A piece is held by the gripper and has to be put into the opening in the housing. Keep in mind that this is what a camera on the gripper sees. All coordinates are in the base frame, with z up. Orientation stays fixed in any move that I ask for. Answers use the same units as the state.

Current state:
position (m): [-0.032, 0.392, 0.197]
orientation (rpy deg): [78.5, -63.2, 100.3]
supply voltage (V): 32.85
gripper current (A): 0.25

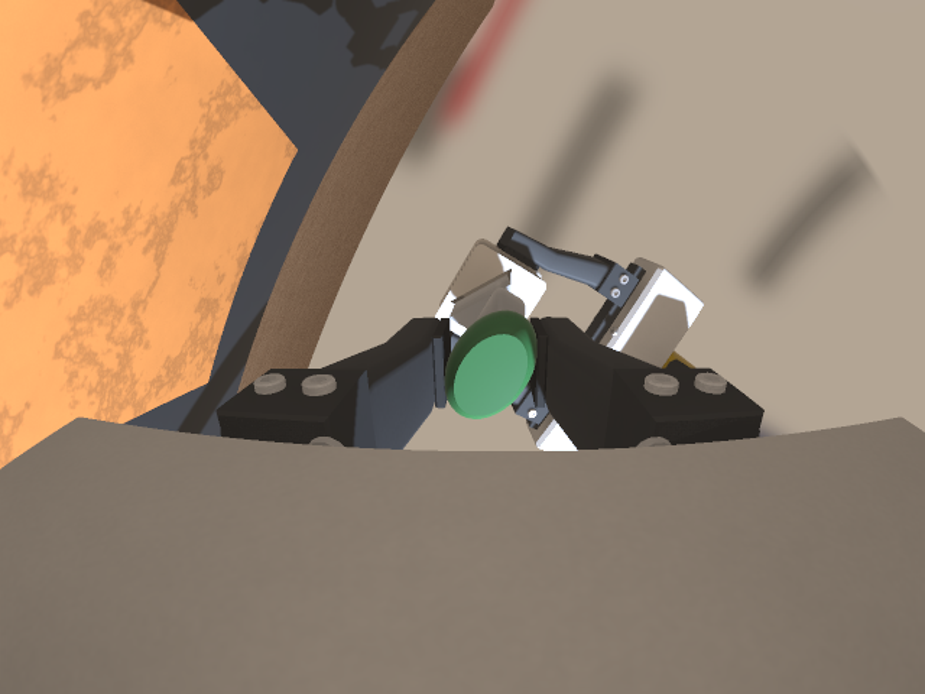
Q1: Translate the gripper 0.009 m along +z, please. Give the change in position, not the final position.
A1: [0.000, 0.000, 0.009]
